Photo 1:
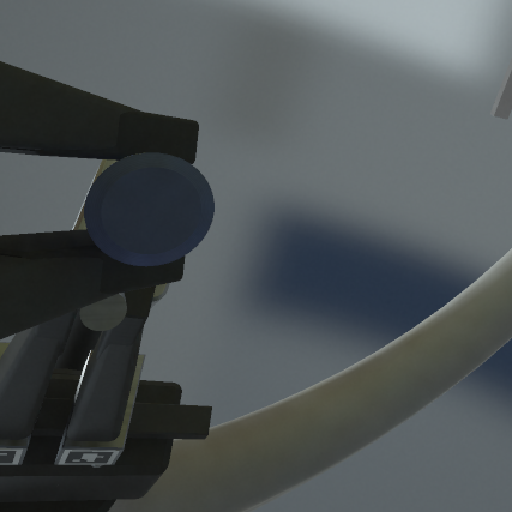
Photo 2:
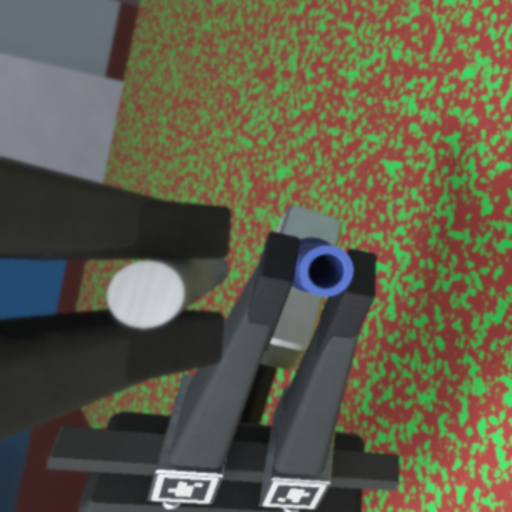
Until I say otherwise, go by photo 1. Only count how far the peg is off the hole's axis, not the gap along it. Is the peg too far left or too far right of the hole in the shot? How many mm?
Left, 6 mm
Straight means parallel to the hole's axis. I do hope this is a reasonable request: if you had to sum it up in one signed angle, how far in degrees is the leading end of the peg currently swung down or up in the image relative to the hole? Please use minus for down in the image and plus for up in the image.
+5°
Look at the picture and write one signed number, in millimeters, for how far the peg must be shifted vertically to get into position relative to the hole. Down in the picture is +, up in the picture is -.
-23 mm
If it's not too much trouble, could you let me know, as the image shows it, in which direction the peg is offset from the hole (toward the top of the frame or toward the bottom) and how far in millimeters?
Toward the bottom of the frame, 23 mm
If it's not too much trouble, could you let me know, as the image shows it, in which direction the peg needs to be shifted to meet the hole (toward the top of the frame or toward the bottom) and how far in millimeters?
Toward the top of the frame, 23 mm
